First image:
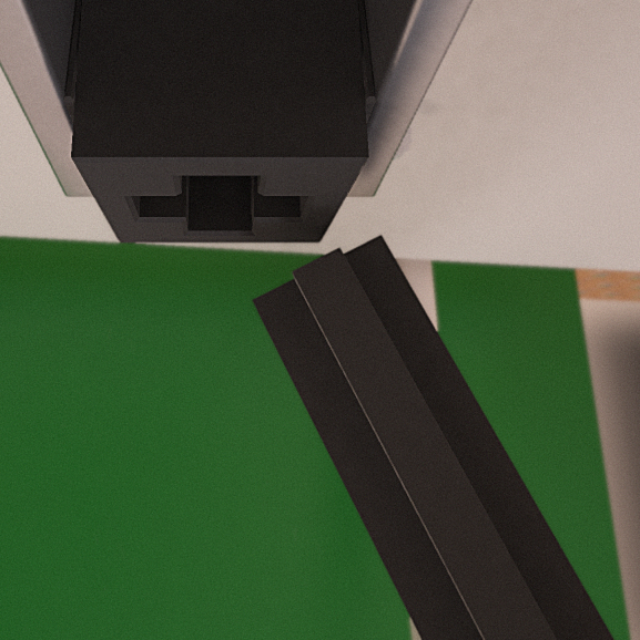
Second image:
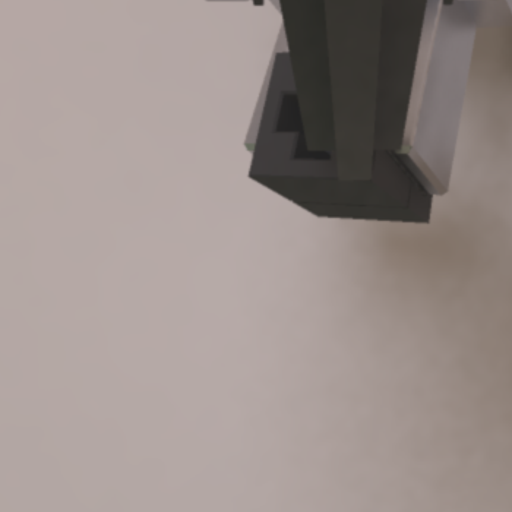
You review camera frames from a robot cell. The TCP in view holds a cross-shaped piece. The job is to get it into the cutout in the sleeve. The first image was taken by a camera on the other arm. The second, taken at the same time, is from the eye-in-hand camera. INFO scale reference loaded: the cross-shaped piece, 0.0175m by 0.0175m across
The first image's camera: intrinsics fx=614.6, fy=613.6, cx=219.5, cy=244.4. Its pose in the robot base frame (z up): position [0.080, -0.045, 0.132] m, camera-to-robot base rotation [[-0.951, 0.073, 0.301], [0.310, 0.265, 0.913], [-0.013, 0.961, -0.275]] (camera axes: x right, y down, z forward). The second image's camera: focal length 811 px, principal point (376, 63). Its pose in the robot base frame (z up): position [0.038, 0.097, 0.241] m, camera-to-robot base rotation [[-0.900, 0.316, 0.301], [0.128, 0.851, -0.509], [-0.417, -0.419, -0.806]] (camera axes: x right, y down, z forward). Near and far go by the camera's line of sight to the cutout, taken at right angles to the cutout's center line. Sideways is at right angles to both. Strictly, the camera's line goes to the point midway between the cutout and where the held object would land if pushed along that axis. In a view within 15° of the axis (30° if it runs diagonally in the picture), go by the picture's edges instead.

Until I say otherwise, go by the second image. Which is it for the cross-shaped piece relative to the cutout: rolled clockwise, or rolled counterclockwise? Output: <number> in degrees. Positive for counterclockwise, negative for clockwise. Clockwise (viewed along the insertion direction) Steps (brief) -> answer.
Across its tip, its midline runs from (308, 135) to (400, 134)
Matched to the cutout, that would run from (308, 127) to (400, 142)
So it's rolled about 10° counterclockwise
Final answer: 10
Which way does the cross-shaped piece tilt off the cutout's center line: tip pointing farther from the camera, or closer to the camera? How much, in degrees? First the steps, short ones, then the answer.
Tip at (354, 135)
50 mm back along its center line: (353, 18)
If it were straight, that would be at (200, 9)
The difference has a component of 98.6 px closer to the camera
At about 5.45 px/mm, that's 98.6 / 5.45 = 18.1 mm
Its rear end leans asin(18.1 / 50) = 21° that way, so its tip points farther from the camera
Final answer: Farther, 21°
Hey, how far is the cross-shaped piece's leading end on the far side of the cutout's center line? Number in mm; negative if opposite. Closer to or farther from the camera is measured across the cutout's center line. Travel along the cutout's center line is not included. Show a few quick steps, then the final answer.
The second image: tip at (354, 135), cutout at (319, 111)
The first image: tip at (316, 271), cutout at (219, 210)
Let g be the gap along the axis, d the offset away from the second image's camera, and s the offset downward in the second image
s ≈ -0.7 mm
In the second image it looks -7.9 mm out along the axis: 0.59 g + 0.81 d = -7.9
In the first image it looks 7.7 mm out along the axis: 0.94 g - 0.18 d + 0.27 s = 7.7
Solving: g = 5.7 mm, d = -13.9 mm
Final answer: -13.9
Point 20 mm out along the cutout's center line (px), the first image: (219, 384)
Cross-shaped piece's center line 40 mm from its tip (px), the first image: (487, 591)
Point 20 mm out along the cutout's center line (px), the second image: (269, 71)
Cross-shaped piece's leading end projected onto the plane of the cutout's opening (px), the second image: (366, 145)
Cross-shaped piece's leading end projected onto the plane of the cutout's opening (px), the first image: (314, 228)
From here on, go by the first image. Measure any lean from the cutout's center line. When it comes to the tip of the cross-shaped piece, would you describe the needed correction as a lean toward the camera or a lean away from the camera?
Away
